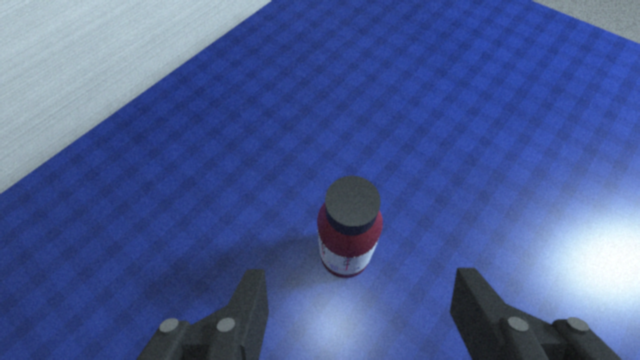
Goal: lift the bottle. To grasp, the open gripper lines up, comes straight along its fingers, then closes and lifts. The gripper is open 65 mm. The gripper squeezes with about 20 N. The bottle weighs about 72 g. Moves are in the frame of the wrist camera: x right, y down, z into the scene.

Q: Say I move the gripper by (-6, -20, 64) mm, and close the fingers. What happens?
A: It's held firmly, and lifts cleanly.

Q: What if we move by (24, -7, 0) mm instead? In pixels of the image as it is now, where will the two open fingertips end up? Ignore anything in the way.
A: (333, 271) and (520, 270)
